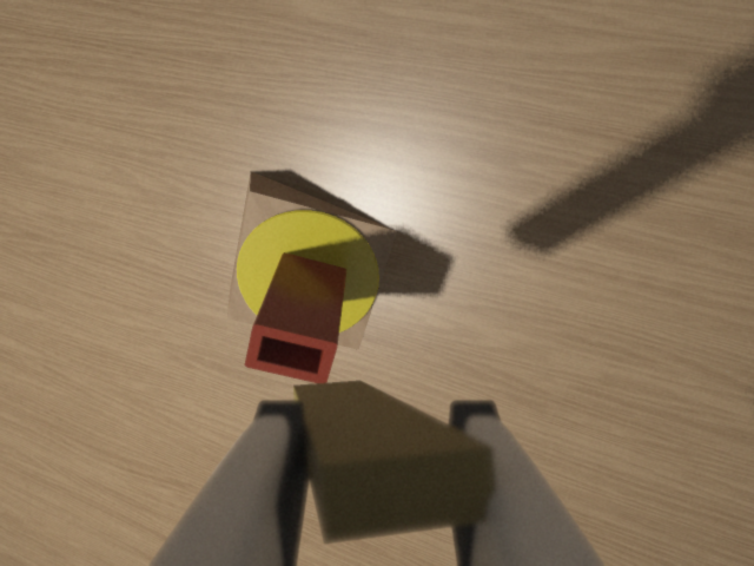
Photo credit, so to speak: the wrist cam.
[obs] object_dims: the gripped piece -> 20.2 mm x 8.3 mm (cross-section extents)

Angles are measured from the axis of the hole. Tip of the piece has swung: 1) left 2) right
1
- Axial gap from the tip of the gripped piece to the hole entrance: 35.8 mm
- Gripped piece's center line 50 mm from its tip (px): [351, 423]

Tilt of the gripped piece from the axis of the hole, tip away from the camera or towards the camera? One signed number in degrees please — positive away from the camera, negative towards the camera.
35

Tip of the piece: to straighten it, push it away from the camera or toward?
Toward

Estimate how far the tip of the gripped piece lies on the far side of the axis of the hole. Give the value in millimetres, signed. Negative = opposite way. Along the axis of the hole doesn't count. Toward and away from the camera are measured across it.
-14.0

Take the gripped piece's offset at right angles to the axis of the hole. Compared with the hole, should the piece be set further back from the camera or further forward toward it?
Further back
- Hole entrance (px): [290, 355]
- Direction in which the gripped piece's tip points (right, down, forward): [-0.19, 0.11, 0.98]
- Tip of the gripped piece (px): [327, 396]

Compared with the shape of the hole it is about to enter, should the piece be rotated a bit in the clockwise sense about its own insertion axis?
Yes
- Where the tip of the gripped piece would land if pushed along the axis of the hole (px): [336, 331]

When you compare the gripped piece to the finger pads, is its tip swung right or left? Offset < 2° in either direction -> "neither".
Left
